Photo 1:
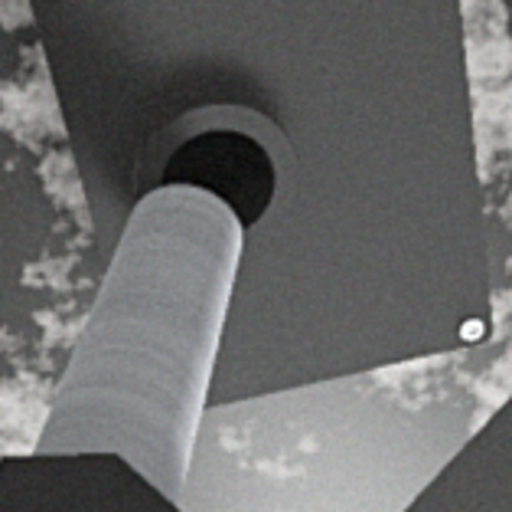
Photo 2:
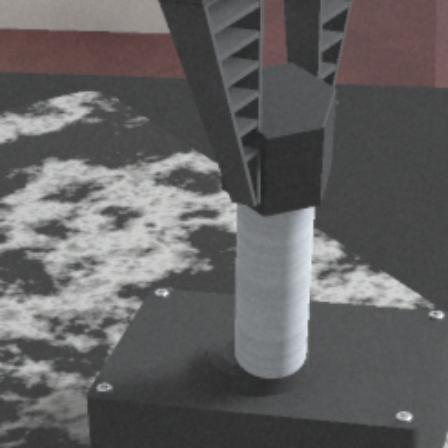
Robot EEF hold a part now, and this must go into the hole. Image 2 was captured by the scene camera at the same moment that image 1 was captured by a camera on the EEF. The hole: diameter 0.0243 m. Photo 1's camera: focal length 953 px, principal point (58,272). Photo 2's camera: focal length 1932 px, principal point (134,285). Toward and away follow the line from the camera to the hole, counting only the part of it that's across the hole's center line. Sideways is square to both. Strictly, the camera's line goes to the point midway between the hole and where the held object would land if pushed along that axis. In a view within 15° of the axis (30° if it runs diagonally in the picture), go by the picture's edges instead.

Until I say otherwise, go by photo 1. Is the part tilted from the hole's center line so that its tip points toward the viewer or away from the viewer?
Toward
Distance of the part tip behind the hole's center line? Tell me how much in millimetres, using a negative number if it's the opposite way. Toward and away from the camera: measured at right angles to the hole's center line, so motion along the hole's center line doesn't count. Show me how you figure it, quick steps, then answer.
Photo 1: tip at (186,229), hole at (218,184)
Photo 2: tip at (270,355), hole at (257,351)
Let g be the gap along the axis, d the offset away from photo 1's camera, and s the offset to the right in photo 1
s ≈ -9.5 mm
In photo 1 it looks 5.8 mm out along the axis: 0.37 g + 0.93 d + 0.06 s = 5.8
In photo 2 it looks -1.6 mm out along the axis: 0.88 g - 0.05 d + 0.47 s = -1.6
Solving: g = 3.6 mm, d = 5.4 mm
Answer: 5.4
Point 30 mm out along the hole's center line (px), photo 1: (242,240)
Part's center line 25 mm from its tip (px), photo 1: (163,300)
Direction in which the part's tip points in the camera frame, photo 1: [0.28, -0.58, 0.77]
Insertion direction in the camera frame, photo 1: [0.00, -0.42, 0.91]
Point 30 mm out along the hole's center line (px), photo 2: (255,271)
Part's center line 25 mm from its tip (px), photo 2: (272,304)
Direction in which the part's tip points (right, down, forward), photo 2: [0.03, 0.69, 0.72]
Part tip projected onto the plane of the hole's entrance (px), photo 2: (270,365)
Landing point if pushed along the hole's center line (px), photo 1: (184,223)
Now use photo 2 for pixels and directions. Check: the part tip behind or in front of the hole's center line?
In front
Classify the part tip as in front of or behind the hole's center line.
In front
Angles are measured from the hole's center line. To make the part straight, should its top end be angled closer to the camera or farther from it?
It should be angled farther from the camera.
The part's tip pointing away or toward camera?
away
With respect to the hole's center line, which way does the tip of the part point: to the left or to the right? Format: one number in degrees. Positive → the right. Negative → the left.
-2
